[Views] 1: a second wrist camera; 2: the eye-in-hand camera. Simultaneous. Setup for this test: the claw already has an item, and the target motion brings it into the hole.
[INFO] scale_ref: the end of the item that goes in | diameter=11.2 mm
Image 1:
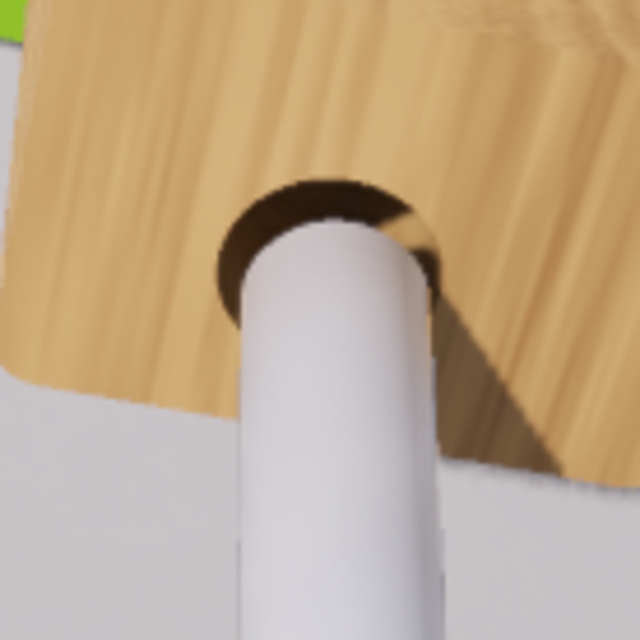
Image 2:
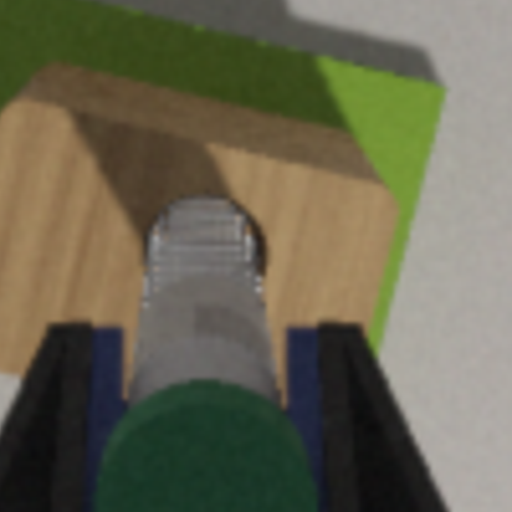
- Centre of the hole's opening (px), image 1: (329, 275)
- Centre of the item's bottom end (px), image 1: (335, 292)
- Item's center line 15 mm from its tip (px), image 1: (338, 450)
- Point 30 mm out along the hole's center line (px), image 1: (335, 609)
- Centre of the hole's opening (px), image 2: (204, 256)
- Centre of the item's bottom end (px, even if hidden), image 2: (201, 246)
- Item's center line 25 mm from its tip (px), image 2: (202, 287)
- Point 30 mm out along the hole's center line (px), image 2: (205, 309)
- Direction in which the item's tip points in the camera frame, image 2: [0.00, -0.14, 0.99]
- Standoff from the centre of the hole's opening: 0.2 mm
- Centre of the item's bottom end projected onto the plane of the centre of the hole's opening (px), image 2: (201, 246)
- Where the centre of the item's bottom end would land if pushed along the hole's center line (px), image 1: (335, 290)
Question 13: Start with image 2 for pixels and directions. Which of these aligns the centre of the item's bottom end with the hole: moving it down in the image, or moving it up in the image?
Down
